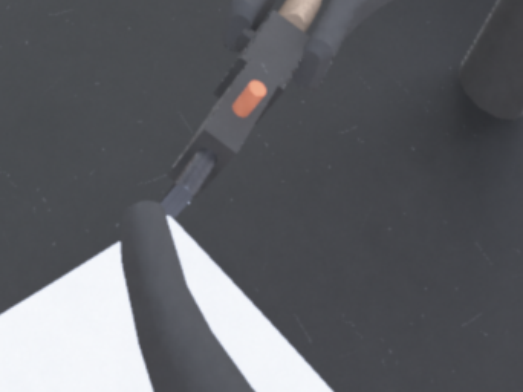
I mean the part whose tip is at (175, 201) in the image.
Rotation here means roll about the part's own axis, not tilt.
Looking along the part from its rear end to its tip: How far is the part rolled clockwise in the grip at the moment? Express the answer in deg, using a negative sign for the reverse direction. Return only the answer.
-12

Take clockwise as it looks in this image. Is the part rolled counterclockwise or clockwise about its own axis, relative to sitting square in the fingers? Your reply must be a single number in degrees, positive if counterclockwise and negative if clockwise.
-12

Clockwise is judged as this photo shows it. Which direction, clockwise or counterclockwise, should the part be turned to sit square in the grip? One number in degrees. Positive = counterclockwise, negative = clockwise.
12
